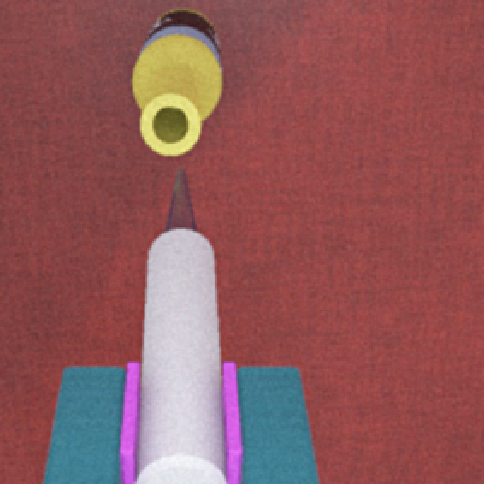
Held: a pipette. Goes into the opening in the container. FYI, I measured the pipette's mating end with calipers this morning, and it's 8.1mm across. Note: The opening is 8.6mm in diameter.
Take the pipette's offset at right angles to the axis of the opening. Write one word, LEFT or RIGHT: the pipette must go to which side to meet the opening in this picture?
LEFT
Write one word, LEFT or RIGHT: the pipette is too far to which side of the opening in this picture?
RIGHT
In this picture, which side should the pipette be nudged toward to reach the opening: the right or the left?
It should be nudged toward the left.
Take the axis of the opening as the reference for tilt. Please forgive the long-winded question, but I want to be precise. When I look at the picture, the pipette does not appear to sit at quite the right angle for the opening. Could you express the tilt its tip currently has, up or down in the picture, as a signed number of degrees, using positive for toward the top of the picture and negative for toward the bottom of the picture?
+8.3°
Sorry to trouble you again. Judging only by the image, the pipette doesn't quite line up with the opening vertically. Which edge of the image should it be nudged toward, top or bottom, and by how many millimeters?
Top, 7.6 mm
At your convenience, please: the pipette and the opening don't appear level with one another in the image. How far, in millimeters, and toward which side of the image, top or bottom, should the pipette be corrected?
Toward the top, 7.6 mm
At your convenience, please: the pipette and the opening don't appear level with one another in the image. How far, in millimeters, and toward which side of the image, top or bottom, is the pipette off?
Toward the bottom, 7.6 mm
